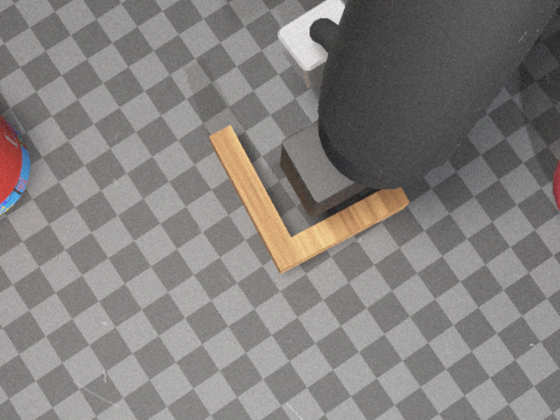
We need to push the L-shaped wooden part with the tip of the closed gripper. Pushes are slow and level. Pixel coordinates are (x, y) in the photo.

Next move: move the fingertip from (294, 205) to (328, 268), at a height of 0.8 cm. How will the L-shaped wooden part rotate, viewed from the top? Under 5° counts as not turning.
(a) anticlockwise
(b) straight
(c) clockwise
b
